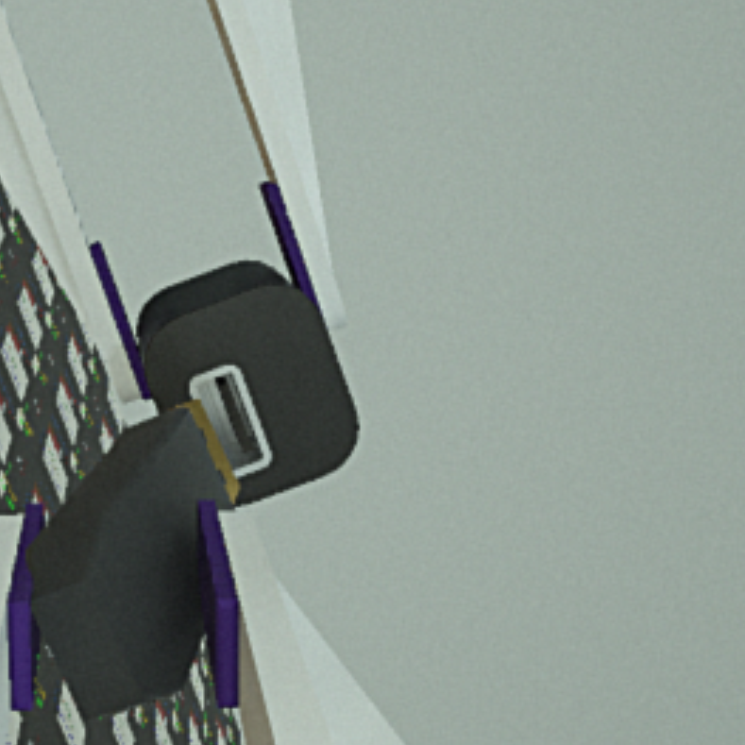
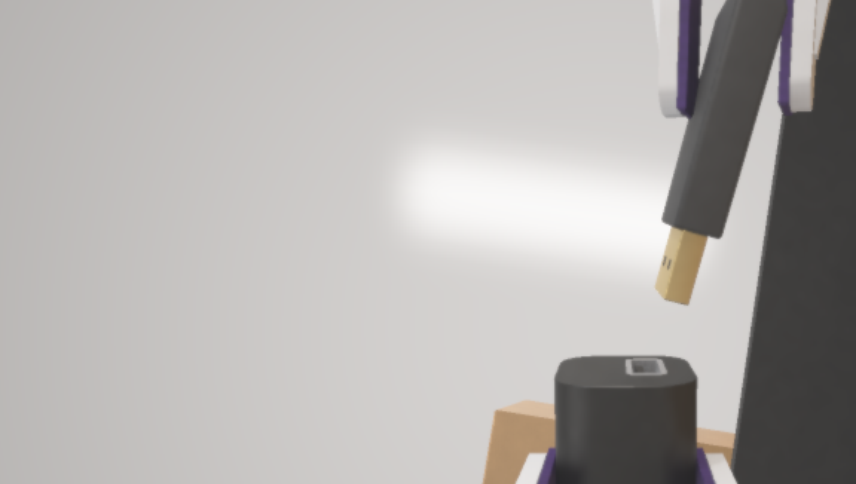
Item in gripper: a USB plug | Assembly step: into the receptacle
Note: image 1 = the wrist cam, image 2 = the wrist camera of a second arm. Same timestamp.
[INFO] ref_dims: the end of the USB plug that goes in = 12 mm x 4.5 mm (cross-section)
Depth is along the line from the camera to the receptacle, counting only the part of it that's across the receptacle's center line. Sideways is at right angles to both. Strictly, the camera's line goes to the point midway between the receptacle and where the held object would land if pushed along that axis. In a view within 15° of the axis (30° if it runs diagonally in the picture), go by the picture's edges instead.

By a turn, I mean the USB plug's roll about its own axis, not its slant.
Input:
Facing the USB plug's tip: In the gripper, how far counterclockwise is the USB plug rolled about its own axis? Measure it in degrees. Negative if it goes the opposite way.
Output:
-24
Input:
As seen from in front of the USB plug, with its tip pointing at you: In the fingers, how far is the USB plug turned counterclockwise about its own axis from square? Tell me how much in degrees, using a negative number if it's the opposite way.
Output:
-24
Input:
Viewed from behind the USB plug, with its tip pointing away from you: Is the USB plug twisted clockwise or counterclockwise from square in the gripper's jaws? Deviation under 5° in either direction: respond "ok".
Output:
Counterclockwise
